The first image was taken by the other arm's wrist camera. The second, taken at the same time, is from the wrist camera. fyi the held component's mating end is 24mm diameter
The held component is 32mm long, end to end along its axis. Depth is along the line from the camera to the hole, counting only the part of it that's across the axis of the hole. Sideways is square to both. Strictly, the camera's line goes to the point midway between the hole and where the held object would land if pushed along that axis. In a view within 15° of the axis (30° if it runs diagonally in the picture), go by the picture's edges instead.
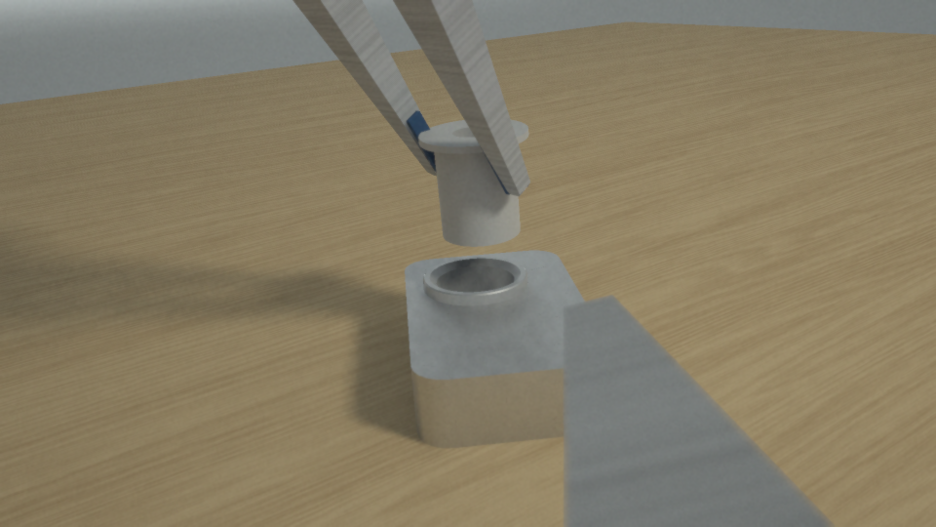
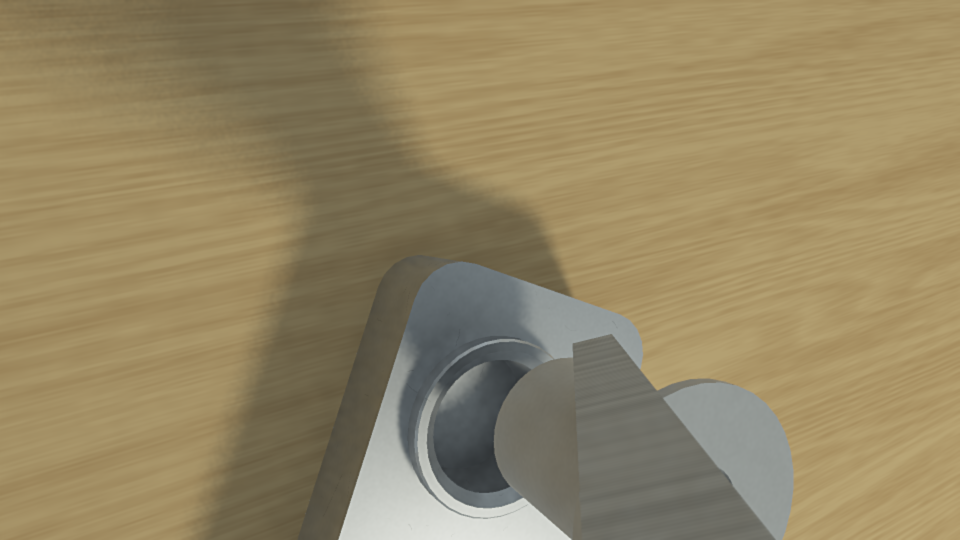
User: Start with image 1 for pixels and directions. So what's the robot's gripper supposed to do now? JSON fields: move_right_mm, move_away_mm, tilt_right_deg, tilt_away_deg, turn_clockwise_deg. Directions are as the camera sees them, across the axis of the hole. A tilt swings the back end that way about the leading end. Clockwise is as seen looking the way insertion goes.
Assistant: {"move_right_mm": -2.7, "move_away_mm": -4.5, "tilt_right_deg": 2, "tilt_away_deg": 2, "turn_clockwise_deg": 0}
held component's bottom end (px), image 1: [481, 231]
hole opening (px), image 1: [475, 274]
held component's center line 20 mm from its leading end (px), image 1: [476, 169]
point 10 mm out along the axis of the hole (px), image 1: [473, 243]
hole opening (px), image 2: [501, 429]
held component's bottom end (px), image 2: [560, 430]
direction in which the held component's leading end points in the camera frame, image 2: [-0.42, -0.12, 0.90]
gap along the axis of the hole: 12.2 mm
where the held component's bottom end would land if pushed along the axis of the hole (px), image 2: [522, 410]
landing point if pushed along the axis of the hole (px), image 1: [483, 268]
